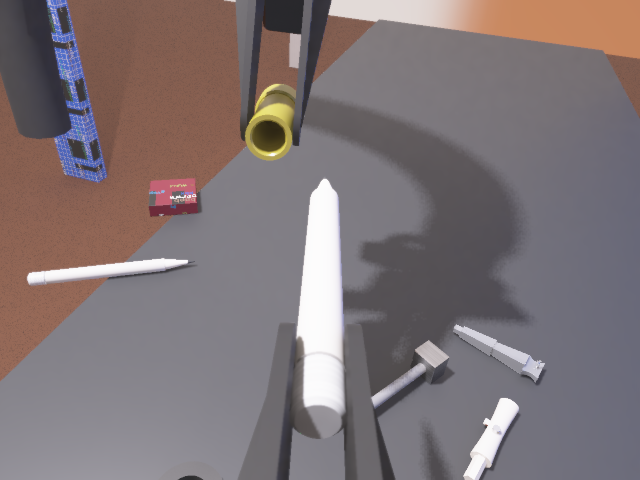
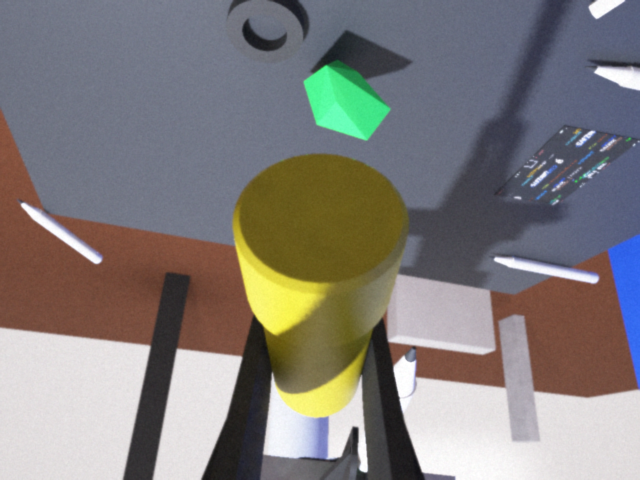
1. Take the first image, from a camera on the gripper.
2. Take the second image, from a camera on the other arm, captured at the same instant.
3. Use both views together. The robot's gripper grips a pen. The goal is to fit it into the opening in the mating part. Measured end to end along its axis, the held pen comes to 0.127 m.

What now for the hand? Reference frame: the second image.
Shift the pen 20.7 mm left and 17.3 mm closer to the camera. Then guide it straight in.
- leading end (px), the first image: (325, 177)
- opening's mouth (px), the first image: (268, 138)
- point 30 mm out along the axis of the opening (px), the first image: (259, 162)
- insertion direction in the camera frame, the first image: [0.01, -0.47, 0.88]
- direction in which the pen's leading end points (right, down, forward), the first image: [0.02, -0.45, 0.89]
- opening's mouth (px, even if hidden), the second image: (316, 372)
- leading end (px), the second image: (414, 347)
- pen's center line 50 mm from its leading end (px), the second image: (387, 408)
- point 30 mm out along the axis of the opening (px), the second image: (315, 410)
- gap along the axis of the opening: 10.6 mm
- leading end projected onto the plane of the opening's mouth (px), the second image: (421, 330)
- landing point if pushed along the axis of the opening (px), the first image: (325, 168)
